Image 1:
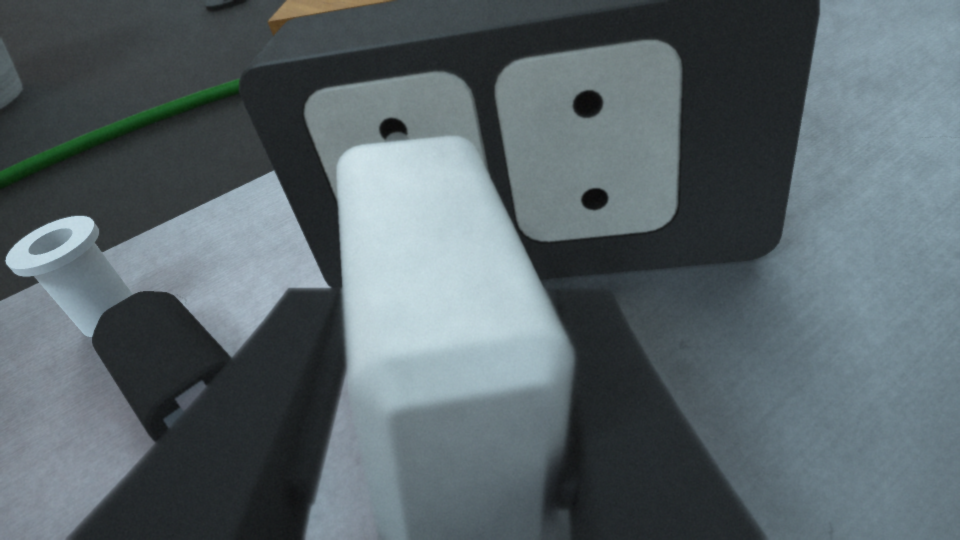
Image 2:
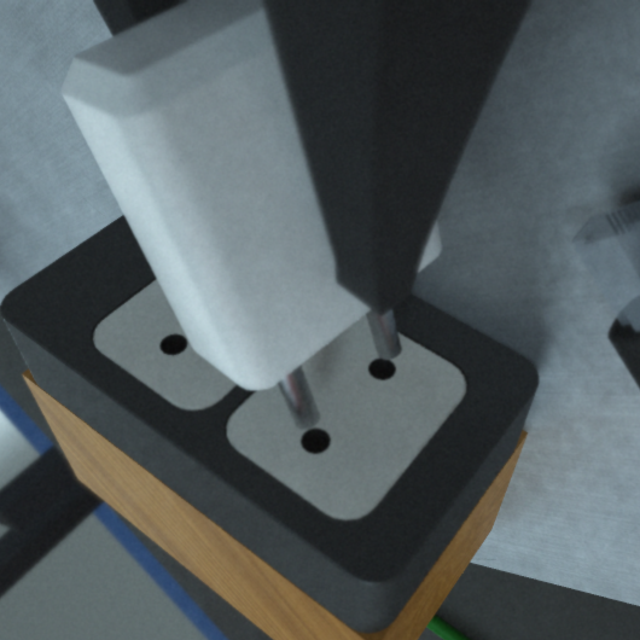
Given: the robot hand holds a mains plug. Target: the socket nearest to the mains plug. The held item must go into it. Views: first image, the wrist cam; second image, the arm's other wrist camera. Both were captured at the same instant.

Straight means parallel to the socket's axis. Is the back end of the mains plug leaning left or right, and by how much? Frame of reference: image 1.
Right, 13°
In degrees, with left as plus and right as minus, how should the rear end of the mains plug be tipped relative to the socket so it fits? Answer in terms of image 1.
+13°
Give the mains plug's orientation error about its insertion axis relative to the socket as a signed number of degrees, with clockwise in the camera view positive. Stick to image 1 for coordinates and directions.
10°
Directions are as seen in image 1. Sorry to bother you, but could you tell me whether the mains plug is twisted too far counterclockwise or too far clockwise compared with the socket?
Clockwise
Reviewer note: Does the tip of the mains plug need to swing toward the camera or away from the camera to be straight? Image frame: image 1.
The tip needs to swing 10° toward the camera.
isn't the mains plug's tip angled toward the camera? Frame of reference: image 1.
no
